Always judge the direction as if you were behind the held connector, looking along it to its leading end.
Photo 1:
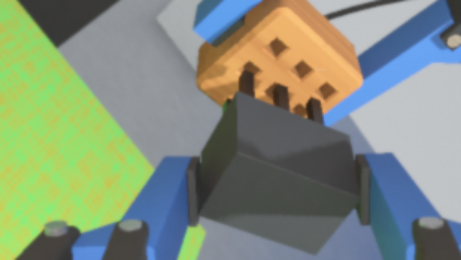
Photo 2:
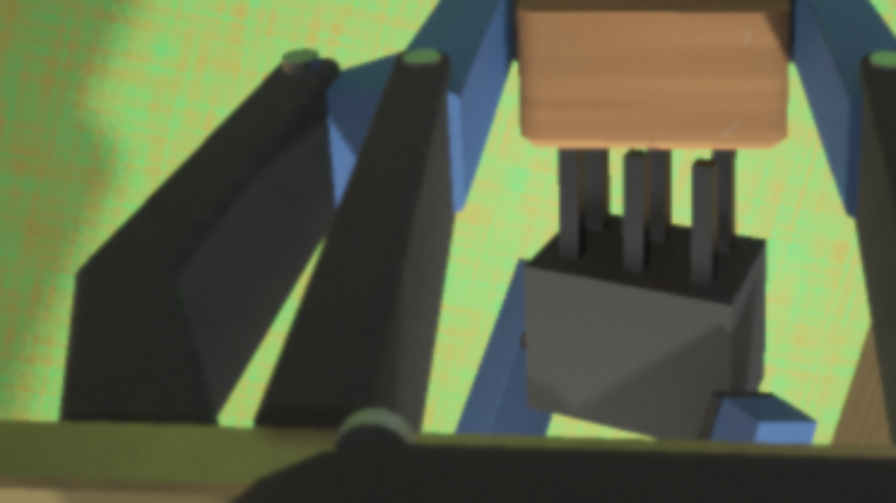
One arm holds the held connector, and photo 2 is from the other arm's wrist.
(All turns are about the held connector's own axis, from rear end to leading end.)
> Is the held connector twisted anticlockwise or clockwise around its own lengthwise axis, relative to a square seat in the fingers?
Clockwise

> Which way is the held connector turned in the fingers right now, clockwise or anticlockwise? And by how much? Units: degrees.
29 degrees clockwise
